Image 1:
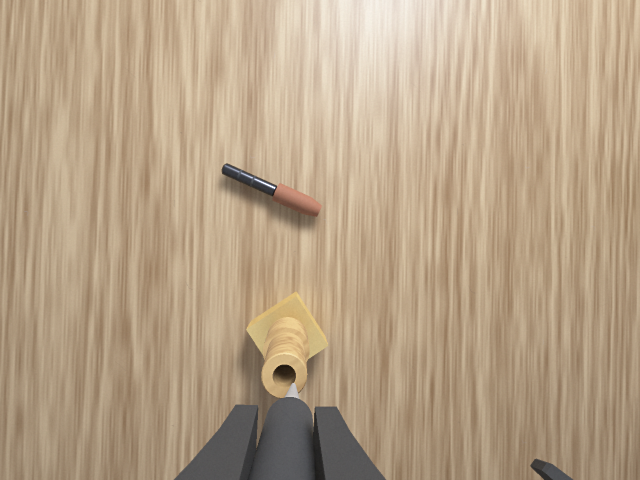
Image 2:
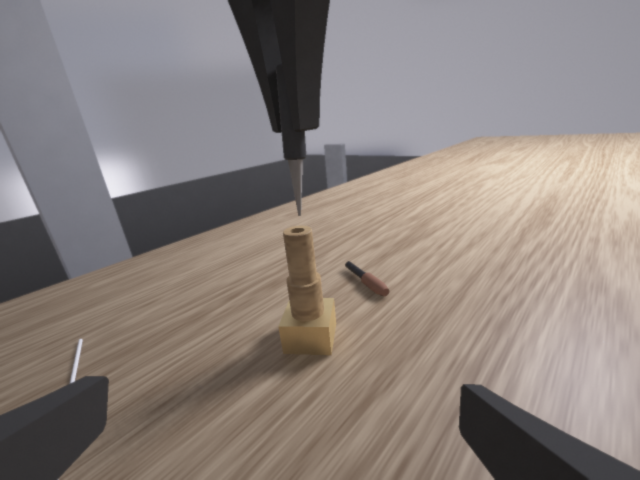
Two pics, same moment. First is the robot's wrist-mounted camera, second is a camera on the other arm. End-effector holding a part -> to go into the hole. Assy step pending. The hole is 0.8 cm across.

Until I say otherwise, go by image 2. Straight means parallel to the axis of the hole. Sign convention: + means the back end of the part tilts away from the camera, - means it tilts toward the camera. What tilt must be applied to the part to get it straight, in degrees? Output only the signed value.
-5
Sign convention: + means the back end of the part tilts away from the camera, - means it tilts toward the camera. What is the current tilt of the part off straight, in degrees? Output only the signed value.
+5
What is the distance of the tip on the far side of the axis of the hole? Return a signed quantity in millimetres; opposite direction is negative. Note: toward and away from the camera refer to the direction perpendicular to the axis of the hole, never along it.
-2
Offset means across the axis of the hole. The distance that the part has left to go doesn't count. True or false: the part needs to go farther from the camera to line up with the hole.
True
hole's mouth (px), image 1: (284,376)
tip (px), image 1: (293,385)
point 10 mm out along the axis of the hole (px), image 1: (283,387)
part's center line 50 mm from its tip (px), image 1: (283,466)
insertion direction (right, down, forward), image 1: [-0.07, 0.02, 1.00]
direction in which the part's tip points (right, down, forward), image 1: [-0.04, 0.11, 0.99]
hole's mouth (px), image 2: (297,230)
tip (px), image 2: (299,215)
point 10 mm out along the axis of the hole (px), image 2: (294,212)
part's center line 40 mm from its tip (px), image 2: (293,134)
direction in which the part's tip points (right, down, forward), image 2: [0.06, 0.95, 0.29]
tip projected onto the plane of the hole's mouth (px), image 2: (301,231)
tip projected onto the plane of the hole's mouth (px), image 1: (293,375)
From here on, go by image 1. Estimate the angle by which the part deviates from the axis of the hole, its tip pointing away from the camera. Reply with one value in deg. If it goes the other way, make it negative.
5
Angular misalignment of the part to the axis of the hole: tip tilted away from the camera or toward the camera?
away
